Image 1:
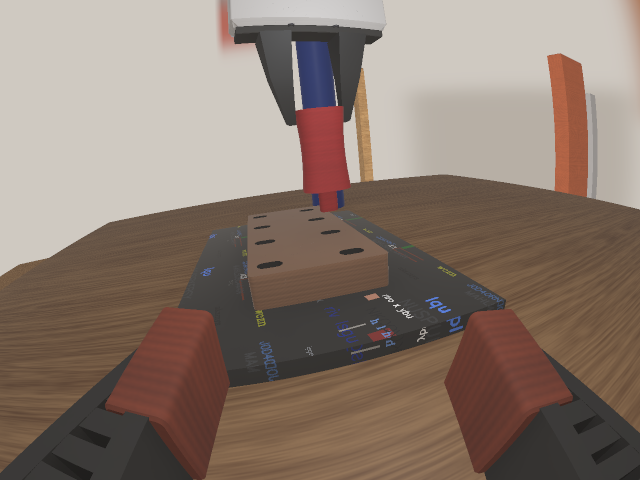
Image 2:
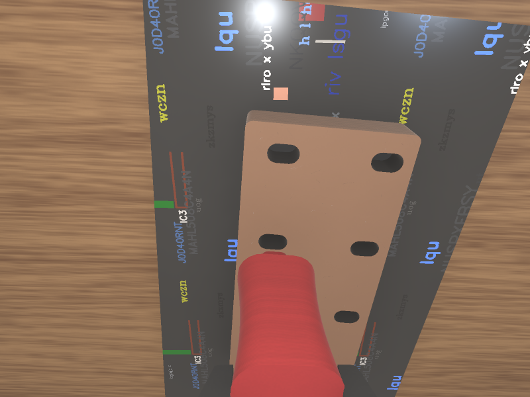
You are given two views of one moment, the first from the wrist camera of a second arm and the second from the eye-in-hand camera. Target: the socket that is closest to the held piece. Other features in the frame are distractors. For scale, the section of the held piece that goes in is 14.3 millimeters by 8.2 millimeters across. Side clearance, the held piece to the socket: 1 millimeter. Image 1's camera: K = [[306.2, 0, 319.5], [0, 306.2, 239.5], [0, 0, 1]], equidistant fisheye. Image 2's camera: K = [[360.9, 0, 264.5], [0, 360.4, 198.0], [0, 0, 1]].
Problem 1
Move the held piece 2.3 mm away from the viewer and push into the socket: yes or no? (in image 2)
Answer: No. Tilt the held piece's tail end 3 deg away from the viewer, pivoting on its leading end. Then make that move, and slide it straight in.
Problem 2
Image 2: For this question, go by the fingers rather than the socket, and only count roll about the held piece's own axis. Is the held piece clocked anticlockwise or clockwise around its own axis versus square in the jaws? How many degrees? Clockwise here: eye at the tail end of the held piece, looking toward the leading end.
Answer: clockwise, 5 deg
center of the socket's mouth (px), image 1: (330, 232)
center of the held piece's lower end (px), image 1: (329, 210)
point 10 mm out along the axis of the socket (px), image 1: (329, 219)
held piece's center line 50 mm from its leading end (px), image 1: (322, 145)
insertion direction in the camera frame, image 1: [0.09, 0.95, 0.28]
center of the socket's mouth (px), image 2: (272, 241)
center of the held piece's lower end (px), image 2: (273, 258)
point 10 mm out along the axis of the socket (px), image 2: (273, 252)
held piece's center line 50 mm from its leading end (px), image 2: (280, 330)
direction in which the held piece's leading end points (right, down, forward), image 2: [-0.03, -0.41, 0.91]
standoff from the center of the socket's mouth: 18.1 mm
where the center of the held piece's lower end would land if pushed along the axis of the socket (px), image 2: (273, 238)
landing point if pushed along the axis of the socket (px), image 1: (331, 232)
